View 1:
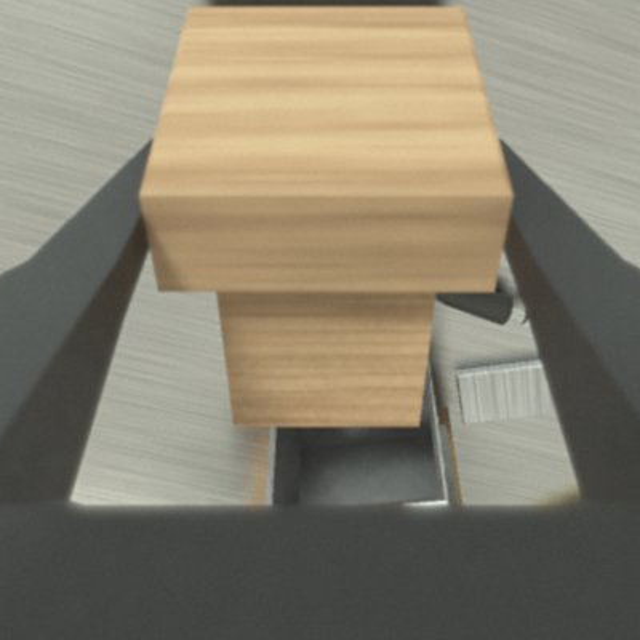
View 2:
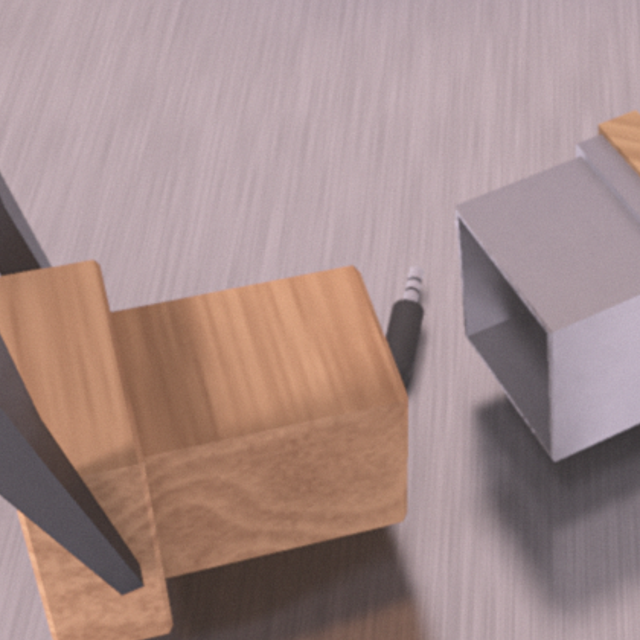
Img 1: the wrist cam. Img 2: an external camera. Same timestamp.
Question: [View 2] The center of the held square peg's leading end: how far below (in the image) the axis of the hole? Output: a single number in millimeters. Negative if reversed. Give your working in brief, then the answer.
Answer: Leading end at (383, 392), hole at (504, 335)
Gap along the axis ≈ 29.5 mm
Pushed straight in, it lands at (507, 339)
Its miss has a component of 5.6 px toward the bottom of the picture
Scale that way ≈ 4.64 px/mm
Offset = 5.6 / 4.64 = 1.2 mm
Answer: +1.2
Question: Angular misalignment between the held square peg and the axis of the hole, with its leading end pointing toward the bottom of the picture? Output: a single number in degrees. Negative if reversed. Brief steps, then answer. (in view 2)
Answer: Leading end at (383, 392)
50 mm back along its center line: (143, 444)
If it were straight, that would be at (158, 489)
The difference has a component of 46.9 px toward the top of the picture
At about 4.98 px/mm, that's 46.9 / 4.98 = 9.4 mm
Its tail end leans asin(9.4 / 50) = 11° that way, so its leading end points toward the bottom of the picture
Answer: +11
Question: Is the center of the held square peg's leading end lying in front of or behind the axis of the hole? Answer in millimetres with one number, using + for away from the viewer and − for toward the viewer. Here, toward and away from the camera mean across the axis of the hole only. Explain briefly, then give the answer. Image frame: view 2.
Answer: View 2: leading end at (383, 392), hole at (504, 335)
View 1: leading end at (326, 353), hole at (352, 433)
Let g be the gap along the axis, d the offset away from view 2's camera, and s the offset downward in view 2
s ≈ 1.2 mm
In view 2 it looks 27.9 mm out along the axis: 0.96 g + 0.29 d = 27.9
In view 1 it looks -1.5 mm across the axis (right is positive): 0.75 d - 0.66 s = -1.5
Solving: g = 29.3 mm, d = -0.9 mm
Answer: -0.9
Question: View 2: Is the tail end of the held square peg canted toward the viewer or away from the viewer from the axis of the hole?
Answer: away
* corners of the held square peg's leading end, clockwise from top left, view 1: (252, 292), (400, 292), (412, 424), (240, 424)
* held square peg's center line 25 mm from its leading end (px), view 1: (326, 280)
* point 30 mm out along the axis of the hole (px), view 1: (332, 351)
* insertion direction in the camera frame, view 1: [0.17, 0.81, 0.56]
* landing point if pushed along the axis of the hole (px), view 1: (346, 433)
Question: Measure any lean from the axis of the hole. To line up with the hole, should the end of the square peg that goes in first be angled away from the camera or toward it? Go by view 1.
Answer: toward
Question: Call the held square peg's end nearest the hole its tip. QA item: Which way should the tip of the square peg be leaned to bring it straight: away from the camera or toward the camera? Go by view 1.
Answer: The tip should be leaned 7° toward the camera.
